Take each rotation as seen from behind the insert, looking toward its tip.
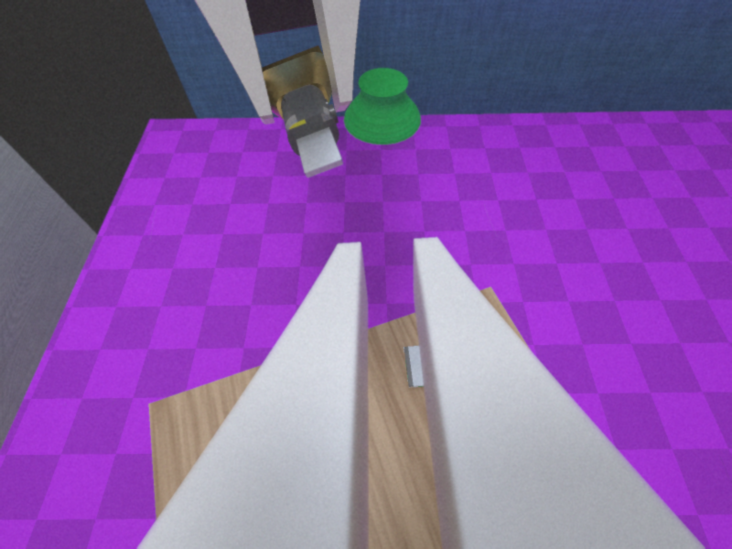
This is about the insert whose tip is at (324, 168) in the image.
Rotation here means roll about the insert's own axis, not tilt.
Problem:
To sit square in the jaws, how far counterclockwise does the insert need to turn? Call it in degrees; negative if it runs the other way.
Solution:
11.5
